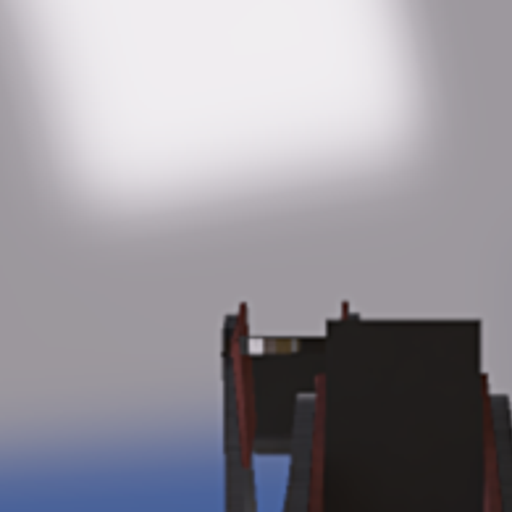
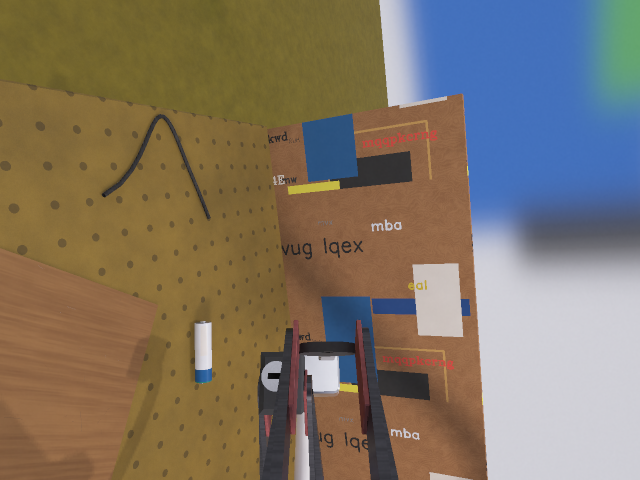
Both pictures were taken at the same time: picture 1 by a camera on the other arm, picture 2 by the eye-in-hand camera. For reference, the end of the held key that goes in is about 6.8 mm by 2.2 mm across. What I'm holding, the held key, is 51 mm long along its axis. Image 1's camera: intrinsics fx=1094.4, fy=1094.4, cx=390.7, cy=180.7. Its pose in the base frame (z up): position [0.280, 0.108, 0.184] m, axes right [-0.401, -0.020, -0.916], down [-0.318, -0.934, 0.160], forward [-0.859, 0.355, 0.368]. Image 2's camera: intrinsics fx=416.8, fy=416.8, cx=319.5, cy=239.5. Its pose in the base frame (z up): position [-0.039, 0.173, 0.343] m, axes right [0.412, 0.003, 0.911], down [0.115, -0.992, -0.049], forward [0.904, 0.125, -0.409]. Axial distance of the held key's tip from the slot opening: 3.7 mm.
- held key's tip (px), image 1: (269, 346)
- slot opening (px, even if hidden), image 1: (412, 393)
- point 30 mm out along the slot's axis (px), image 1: (408, 384)
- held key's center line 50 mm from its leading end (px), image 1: (293, 344)
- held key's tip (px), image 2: (326, 358)
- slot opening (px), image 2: (275, 376)
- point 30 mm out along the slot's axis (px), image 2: (266, 373)
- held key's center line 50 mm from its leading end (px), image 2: (327, 346)
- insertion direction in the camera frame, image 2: [0.01, 0.34, 0.94]
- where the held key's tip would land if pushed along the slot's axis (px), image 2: (326, 358)
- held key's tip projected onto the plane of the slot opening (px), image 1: (266, 346)
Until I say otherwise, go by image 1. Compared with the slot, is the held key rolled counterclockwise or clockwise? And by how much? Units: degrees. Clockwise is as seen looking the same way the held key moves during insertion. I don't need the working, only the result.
clockwise, 0.4°
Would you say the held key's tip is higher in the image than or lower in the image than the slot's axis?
higher
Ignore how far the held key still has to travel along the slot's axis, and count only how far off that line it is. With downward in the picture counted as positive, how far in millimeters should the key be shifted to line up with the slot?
+7.1 mm
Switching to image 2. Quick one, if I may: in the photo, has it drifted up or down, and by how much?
Up, 7.4 mm
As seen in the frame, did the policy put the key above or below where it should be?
Above
